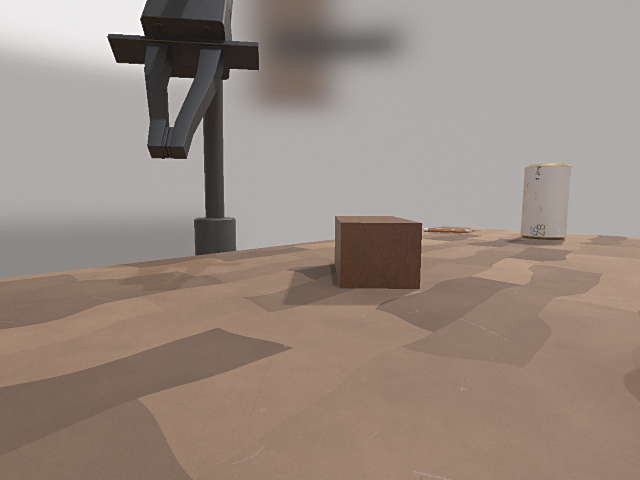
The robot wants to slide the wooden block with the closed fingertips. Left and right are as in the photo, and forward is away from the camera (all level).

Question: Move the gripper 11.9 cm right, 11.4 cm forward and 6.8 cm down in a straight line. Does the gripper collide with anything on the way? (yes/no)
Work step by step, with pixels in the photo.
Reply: Path of the gripper's tip: (167, 152) to (345, 240)
Height above the table: 9.2 cm to 2.4 cm
After 14.8 cm, a finger hits the wooden block at (336, 217).
Answer: yes
